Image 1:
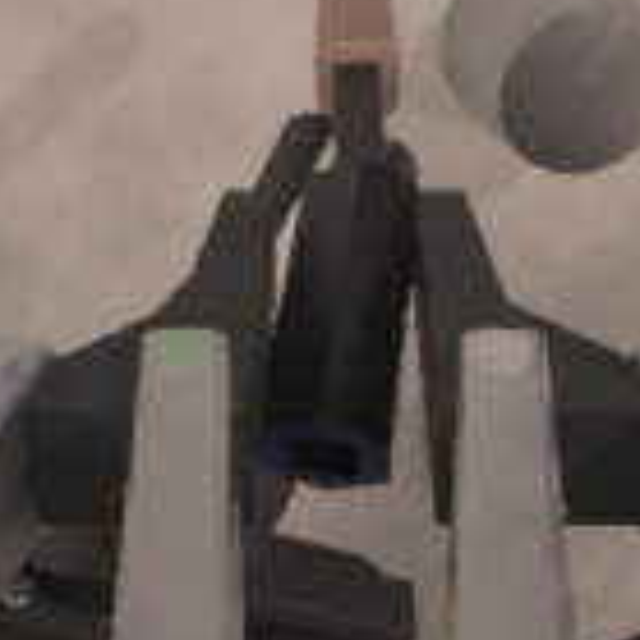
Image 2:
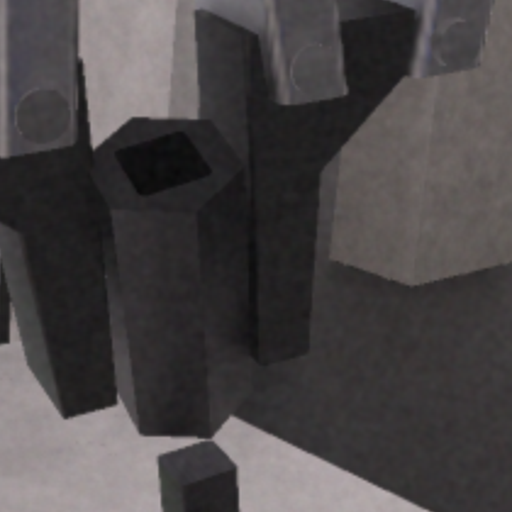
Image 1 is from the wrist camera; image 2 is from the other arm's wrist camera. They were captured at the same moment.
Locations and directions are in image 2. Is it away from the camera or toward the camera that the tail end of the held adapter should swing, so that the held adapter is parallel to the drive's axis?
away

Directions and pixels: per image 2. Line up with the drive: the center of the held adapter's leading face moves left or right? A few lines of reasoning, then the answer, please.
Leading end at (182, 390), drive at (196, 461)
Gap along the axis ≈ 6.7 mm
Pushed straight on, it lands at (186, 447)
Its miss has a component of 8.9 px left
Scale that way ≈ 9.73 px/mm
Offset = 8.9 / 9.73 = 0.9 mm
So: right

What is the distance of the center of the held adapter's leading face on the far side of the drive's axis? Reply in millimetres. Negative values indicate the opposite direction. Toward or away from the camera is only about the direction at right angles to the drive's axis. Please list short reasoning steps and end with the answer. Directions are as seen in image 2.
Image 2: leading end at (182, 390), drive at (196, 461)
Image 1: leading end at (363, 196), drive at (360, 188)
Let g be the gap along the axis, d the offset away from image 2's camera, and s the offset to the right in image 2
s ≈ -0.9 mm
In image 2 it looks 7.2 mm out along the axis: 0.84 g + 0.54 d = 7.2
In image 1 it looks 1.0 mm out along the axis: 0.52 g - 0.79 d + 0.32 s = 1.0
Solving: g = 6.8 mm, d = 2.8 mm
So: 2.8

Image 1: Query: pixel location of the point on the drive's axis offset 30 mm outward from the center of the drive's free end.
(365, 357)

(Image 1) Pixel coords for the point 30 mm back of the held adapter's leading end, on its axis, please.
(323, 453)

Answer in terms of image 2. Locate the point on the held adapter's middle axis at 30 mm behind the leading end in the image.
(163, 167)

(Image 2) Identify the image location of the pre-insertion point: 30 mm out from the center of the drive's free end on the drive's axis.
(177, 186)

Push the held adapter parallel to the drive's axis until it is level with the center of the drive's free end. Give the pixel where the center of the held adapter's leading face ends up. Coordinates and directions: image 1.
(362, 166)

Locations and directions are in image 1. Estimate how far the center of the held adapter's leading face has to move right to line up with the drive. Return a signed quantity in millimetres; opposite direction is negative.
-0.2
